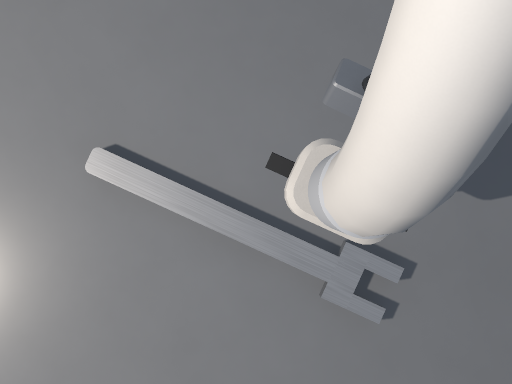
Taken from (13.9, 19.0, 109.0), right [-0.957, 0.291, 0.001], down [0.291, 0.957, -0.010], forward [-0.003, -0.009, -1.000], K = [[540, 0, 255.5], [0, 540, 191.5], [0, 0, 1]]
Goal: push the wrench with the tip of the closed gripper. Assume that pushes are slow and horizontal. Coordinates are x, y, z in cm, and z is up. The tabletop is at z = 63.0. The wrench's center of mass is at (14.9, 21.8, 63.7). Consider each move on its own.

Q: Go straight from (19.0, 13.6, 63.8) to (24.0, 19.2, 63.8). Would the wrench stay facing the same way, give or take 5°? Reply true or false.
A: false

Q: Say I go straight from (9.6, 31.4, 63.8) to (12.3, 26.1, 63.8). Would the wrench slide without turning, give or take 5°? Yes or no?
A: Yes

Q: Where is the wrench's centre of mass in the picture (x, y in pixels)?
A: (254, 232)

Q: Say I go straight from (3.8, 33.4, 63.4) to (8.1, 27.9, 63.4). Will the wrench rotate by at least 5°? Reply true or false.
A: false

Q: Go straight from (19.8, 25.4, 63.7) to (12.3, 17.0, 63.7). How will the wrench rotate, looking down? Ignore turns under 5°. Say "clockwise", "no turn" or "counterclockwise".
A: clockwise

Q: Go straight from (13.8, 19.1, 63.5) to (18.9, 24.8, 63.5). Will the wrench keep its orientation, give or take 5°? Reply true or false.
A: false

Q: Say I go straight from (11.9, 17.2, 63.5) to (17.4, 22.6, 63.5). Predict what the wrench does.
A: It slides, and turns counterclockwise by about 15° (seen from above).

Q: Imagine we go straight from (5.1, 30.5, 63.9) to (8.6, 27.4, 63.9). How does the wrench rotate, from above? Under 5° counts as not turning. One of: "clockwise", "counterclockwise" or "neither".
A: neither

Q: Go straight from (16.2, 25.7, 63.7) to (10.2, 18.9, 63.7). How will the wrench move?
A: It slides, and turns counterclockwise by about 25° (seen from above).

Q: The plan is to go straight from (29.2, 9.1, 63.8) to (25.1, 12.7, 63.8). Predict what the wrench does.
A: It slides along with almost no turn.

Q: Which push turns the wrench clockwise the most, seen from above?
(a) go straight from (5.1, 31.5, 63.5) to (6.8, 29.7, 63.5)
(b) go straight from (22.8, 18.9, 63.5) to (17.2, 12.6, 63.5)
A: (b)
